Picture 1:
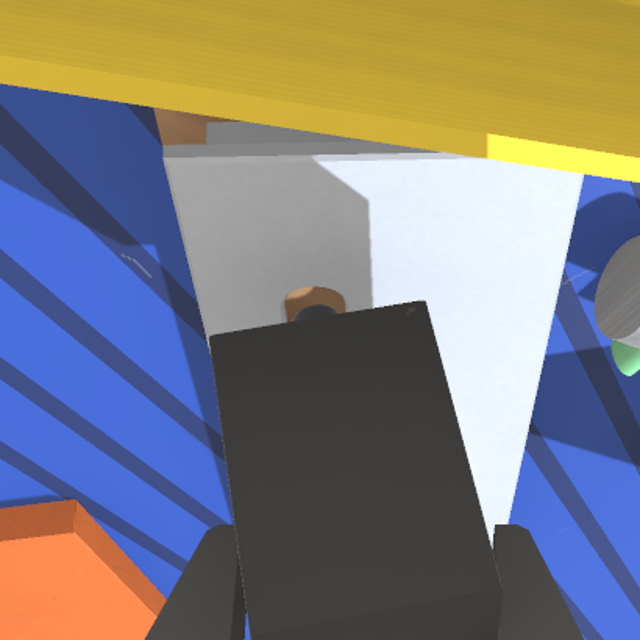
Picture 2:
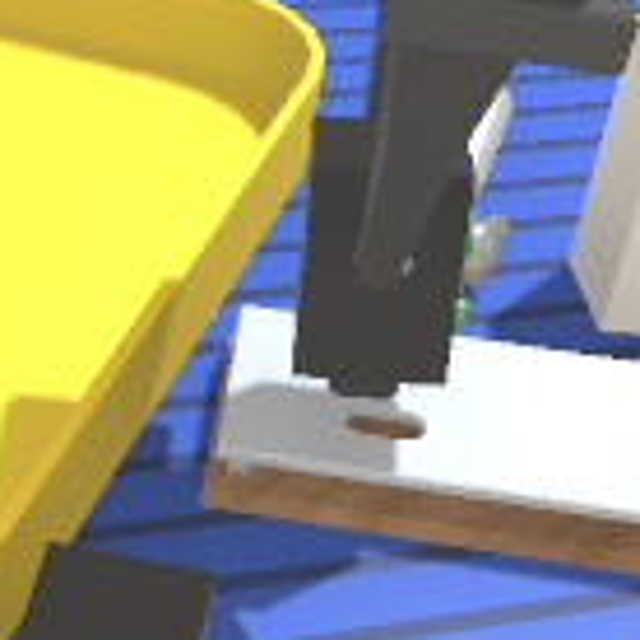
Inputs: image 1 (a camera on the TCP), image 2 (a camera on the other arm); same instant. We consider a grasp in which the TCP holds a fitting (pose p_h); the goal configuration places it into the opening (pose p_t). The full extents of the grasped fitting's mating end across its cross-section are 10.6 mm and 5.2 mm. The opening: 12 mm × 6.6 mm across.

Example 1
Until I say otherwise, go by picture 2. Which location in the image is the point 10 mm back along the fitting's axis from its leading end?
(369, 328)
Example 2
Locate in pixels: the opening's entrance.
(384, 422)
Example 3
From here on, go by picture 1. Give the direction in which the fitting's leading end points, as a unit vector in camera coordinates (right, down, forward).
[-0.20, -0.86, 0.47]
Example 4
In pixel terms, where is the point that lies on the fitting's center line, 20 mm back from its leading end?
(350, 495)
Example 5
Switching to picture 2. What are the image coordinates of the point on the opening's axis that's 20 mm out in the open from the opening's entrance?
(409, 310)
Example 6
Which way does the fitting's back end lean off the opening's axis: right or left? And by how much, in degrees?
4.5° left
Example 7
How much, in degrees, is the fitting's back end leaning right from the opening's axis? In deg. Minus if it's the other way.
-4.5
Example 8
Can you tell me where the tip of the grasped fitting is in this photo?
(362, 389)
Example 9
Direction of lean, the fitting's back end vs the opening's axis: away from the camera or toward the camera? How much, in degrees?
7.4° away
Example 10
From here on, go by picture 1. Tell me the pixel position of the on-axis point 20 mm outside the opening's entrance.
(320, 482)
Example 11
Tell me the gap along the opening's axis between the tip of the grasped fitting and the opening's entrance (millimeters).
4.9
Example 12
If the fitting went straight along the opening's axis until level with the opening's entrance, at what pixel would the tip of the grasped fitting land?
(317, 299)
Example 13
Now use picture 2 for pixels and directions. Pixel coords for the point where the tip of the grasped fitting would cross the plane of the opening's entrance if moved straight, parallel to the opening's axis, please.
(356, 416)
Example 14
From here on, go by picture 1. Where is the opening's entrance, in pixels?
(316, 324)
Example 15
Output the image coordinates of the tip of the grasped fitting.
(318, 337)
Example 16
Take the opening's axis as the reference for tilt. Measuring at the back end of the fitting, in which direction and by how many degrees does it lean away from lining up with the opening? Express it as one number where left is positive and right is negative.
-7.6°
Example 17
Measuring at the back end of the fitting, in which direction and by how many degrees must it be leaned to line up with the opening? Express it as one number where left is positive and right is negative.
+7.6°
